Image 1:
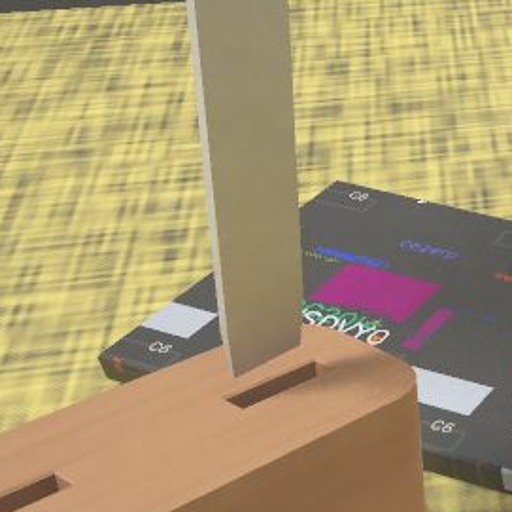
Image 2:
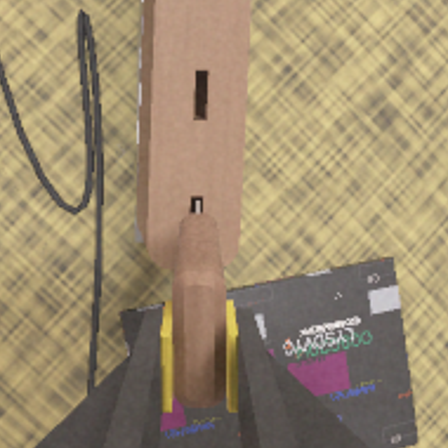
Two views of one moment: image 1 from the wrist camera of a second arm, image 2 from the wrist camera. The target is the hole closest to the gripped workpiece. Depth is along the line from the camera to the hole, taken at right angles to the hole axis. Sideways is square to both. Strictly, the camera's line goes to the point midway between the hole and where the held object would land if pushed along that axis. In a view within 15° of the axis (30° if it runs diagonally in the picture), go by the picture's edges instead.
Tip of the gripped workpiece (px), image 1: (266,360)
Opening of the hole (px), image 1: (280,382)
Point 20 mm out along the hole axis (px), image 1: (262,257)
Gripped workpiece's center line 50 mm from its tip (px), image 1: (240,23)
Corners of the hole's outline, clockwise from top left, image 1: (224,397), (314,358), (332,367), (243,407)
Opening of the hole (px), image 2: (196,221)
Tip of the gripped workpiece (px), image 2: (198,218)
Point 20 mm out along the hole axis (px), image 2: (205,234)
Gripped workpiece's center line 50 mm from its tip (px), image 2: (198,246)
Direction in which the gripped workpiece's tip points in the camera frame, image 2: [0.01, -0.24, 0.97]
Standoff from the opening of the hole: 4 mm
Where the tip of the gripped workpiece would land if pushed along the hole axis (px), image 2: (196,215)
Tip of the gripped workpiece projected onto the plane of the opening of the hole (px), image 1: (270,386)
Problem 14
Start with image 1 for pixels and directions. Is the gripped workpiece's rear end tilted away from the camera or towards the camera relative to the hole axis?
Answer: Towards
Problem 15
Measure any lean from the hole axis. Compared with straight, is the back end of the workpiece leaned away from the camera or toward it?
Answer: Toward the camera
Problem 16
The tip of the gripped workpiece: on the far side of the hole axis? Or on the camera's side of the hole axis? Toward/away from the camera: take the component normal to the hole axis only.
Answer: Camera's side
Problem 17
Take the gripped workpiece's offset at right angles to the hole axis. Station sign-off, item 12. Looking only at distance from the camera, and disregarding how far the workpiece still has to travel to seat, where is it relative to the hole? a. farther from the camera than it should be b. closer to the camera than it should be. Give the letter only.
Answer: b
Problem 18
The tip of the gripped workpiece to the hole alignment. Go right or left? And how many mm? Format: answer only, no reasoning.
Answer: Right, 1 mm
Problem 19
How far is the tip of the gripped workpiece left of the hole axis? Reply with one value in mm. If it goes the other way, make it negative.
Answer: 1
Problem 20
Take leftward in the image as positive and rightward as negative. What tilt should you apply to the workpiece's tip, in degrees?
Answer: -3.0°
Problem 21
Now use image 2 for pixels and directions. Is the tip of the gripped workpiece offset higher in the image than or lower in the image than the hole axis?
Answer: Higher
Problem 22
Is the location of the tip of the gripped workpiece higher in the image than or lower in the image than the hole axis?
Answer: Higher
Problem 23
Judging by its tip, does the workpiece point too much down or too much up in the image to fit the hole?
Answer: down
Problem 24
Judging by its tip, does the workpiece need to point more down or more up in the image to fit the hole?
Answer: up
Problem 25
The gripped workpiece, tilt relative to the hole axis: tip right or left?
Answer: Right
